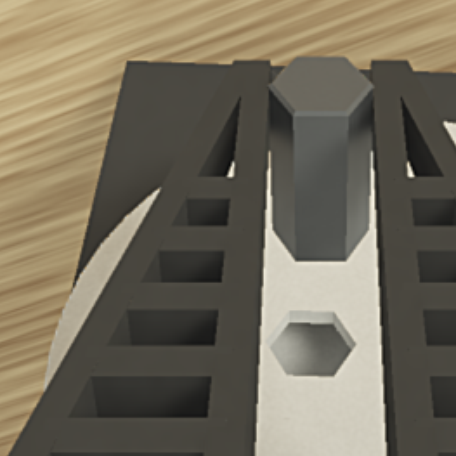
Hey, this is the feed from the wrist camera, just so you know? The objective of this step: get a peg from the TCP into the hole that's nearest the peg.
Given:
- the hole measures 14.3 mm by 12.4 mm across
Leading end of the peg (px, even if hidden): [320, 232]
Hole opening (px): [311, 342]
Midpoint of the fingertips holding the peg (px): [320, 76]

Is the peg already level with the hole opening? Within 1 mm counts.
No
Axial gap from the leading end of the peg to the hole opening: 28.4 mm
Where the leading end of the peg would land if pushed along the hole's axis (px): [314, 363]

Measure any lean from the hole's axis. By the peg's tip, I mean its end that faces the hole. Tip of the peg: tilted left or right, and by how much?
Right by 2.1°

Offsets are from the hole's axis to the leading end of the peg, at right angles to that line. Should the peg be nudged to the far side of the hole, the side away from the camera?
Yes

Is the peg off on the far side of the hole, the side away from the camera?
No
